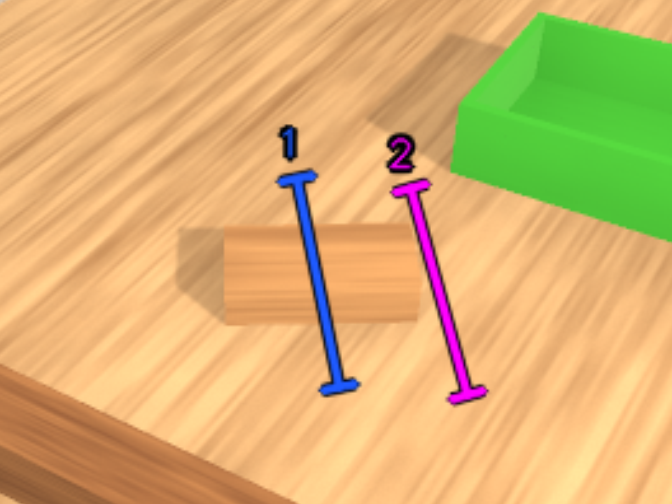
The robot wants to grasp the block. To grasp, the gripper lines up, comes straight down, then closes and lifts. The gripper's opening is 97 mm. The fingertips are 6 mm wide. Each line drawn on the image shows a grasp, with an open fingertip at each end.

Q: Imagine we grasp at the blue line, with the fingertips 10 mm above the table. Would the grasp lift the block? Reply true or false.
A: true
